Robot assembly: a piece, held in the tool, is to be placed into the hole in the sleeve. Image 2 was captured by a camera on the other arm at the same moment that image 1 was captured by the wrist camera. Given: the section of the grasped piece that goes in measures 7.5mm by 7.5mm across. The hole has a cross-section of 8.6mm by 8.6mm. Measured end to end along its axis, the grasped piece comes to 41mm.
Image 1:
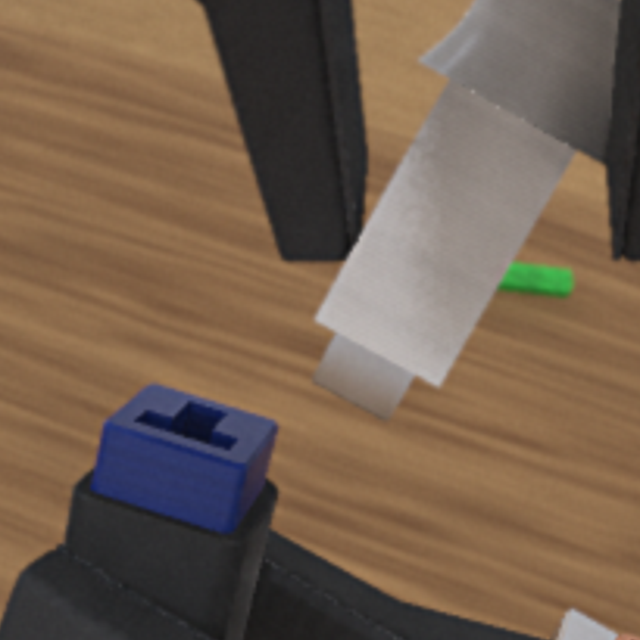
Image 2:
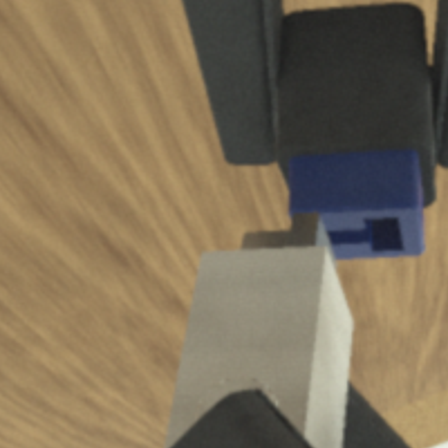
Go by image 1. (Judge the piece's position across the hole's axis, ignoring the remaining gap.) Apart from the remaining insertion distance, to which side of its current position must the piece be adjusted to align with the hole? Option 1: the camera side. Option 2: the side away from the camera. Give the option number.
1

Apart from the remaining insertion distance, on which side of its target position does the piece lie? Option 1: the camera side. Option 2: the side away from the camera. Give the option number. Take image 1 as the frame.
2

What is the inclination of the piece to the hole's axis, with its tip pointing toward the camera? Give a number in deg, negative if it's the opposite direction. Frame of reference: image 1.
1

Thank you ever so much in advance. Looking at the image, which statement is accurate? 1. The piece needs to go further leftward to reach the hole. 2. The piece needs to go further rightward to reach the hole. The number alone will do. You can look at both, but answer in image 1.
1

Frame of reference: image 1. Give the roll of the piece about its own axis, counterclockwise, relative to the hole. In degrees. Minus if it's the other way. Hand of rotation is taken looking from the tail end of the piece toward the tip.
4

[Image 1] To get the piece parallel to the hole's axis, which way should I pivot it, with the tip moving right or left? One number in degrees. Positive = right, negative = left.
13

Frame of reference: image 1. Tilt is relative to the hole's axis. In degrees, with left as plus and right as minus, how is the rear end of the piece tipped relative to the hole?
-13°
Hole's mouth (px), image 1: [195, 420]
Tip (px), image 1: [352, 391]
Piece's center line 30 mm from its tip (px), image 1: [523, 92]
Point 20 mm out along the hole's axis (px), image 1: [249, 199]
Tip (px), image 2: [287, 238]
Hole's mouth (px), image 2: [359, 236]
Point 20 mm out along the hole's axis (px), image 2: [361, 428]
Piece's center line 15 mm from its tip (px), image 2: [266, 389]
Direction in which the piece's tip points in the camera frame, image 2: [0.09, -0.86, 0.51]
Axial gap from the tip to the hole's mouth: 5 mm
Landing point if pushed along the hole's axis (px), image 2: [289, 187]
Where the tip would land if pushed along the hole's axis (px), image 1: [337, 443]

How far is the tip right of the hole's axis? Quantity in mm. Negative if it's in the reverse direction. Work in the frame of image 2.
-7

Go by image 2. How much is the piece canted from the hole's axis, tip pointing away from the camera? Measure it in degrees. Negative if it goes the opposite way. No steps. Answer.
12

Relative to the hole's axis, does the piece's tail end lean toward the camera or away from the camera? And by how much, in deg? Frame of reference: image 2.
Toward, 12°
